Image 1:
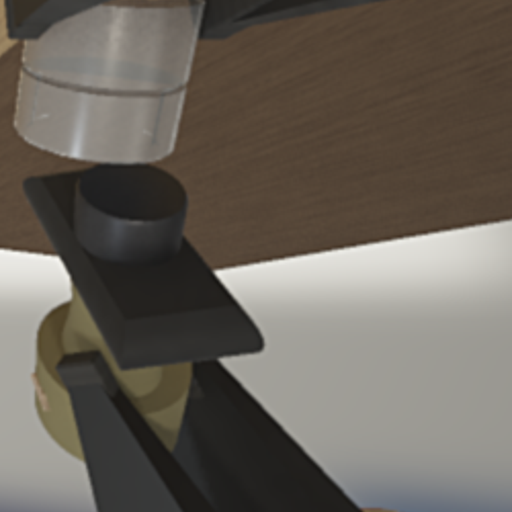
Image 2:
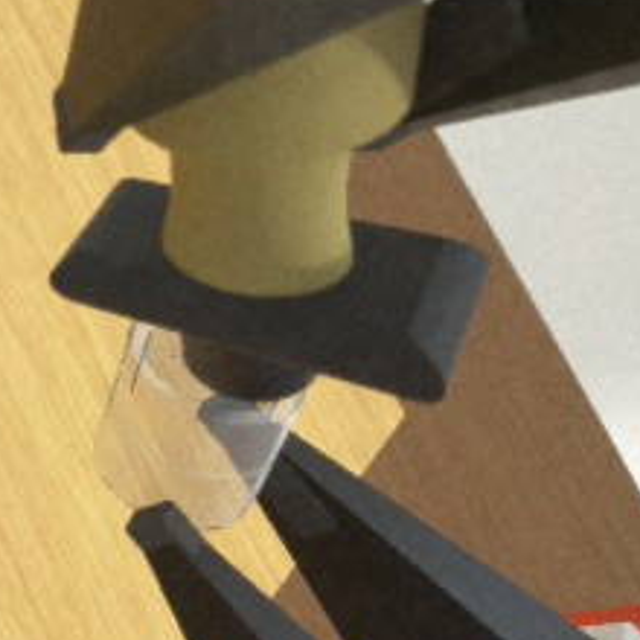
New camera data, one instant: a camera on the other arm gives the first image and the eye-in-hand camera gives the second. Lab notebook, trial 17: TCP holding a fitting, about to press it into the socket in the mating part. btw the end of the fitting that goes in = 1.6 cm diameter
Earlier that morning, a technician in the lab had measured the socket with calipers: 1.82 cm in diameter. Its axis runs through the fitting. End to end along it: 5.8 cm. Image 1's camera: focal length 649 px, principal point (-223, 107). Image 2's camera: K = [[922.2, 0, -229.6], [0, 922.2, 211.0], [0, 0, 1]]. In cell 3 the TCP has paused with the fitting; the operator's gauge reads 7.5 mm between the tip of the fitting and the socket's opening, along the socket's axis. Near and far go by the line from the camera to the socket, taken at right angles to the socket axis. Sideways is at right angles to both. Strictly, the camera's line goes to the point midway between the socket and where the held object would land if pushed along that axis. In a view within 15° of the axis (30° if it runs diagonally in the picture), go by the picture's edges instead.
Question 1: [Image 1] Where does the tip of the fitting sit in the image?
(130, 189)
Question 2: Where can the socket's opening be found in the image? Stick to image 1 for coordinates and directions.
(90, 135)
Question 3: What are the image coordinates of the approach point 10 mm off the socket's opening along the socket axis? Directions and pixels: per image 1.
(80, 191)
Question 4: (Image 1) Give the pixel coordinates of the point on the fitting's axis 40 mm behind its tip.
(110, 350)
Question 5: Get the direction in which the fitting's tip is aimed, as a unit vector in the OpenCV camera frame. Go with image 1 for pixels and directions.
[-0.18, -0.84, -0.51]
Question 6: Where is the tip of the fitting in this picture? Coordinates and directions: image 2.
(249, 356)
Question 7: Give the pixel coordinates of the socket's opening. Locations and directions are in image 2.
(214, 358)
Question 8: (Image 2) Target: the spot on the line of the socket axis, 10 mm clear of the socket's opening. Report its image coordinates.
(236, 304)
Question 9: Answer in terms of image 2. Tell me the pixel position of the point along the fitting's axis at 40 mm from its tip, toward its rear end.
(257, 88)
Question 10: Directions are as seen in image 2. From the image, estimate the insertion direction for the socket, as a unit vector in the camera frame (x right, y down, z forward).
[0.00, 0.81, 0.59]
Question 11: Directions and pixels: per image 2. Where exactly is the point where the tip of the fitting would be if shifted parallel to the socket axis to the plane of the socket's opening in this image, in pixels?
(232, 397)
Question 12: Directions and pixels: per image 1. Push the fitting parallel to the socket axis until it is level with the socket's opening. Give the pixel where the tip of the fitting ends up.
(139, 145)
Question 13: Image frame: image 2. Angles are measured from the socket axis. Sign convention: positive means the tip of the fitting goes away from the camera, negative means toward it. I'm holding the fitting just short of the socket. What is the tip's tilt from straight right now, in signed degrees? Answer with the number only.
9.6
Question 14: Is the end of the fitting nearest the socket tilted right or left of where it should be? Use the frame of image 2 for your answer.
right
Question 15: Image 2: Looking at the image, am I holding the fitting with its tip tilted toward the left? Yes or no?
No
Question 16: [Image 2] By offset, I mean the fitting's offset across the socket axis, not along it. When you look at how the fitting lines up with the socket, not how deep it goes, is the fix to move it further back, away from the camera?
Yes
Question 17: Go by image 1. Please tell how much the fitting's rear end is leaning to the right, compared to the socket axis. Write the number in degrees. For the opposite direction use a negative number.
3.2
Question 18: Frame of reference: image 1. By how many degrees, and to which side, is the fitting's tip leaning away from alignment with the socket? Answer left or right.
3.2 degrees, left
